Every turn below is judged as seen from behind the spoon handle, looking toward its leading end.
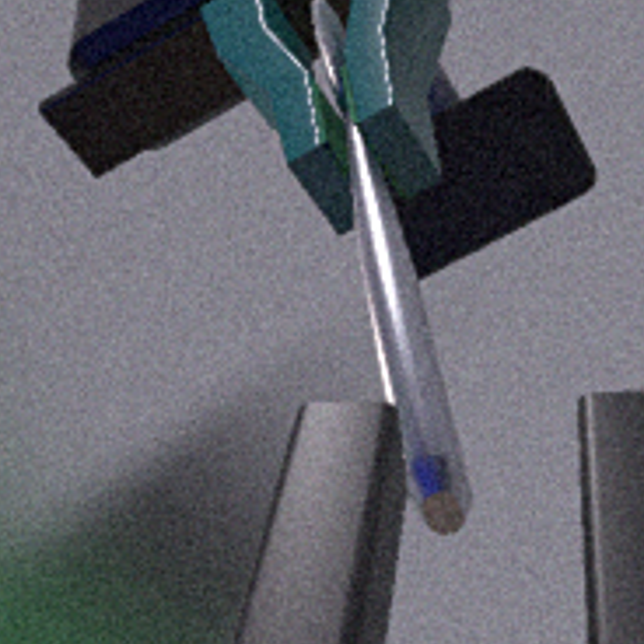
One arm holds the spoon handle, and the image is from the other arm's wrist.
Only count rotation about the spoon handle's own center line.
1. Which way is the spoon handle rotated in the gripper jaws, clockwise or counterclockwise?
Counterclockwise
